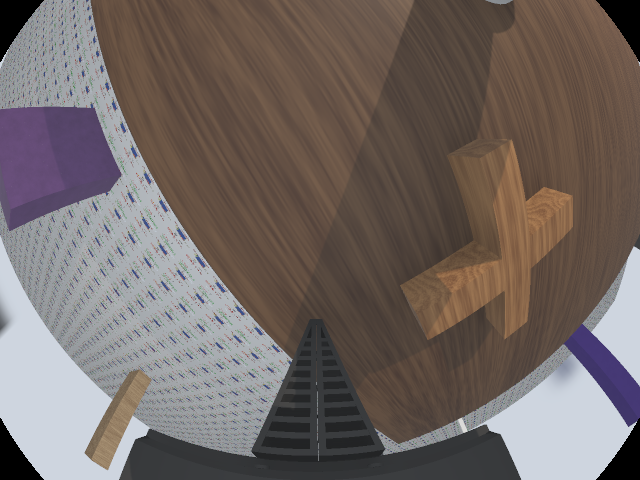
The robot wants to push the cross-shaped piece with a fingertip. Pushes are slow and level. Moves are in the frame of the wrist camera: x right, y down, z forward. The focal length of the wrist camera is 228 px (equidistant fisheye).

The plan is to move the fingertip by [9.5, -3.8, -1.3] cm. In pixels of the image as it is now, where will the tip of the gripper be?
[474, 262]

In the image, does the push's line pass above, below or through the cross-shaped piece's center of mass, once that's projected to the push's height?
Through it

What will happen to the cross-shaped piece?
It slides along with almost no turn.
